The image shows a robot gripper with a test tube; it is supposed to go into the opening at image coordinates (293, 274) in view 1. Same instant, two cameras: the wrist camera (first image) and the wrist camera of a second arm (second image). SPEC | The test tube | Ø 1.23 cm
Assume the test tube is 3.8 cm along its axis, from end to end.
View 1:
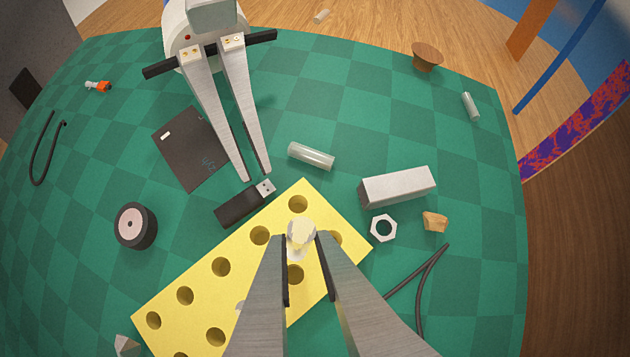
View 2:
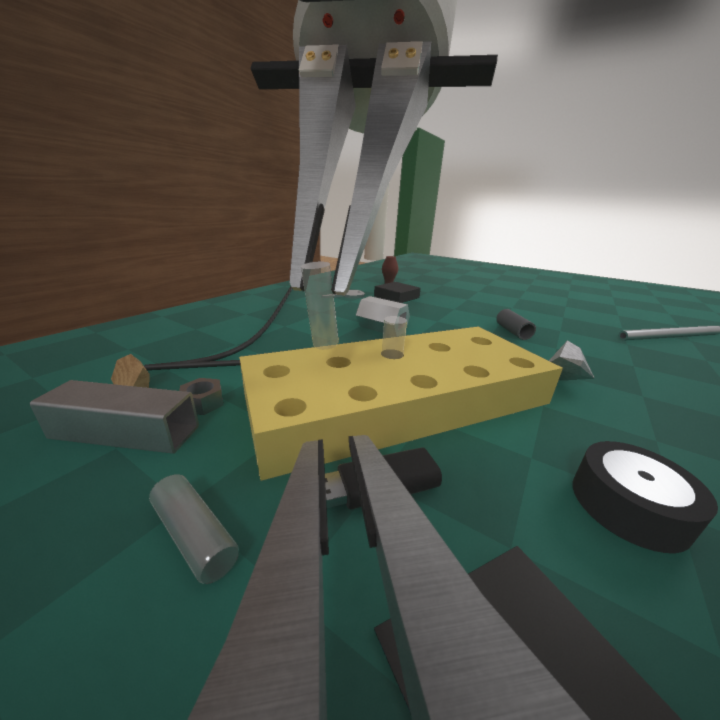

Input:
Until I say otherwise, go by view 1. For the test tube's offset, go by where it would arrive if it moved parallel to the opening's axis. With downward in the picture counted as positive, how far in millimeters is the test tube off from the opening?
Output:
-13 mm

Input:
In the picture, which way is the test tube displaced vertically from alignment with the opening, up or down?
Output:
Up

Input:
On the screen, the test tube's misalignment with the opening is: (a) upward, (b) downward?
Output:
(a) upward

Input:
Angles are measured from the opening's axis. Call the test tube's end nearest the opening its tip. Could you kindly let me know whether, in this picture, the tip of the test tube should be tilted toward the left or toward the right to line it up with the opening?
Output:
The tip should be tilted toward the right.

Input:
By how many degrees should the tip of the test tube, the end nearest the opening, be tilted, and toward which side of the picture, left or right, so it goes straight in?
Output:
5° to the right

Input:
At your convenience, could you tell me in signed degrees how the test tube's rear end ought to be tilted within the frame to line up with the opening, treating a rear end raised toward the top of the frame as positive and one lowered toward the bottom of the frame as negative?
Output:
-6°

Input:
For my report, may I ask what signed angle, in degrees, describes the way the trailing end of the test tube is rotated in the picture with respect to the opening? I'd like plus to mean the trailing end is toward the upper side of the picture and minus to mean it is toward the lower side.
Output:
+6°

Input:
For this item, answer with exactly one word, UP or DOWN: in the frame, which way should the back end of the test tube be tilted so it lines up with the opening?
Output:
DOWN

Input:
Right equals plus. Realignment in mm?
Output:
-1 mm
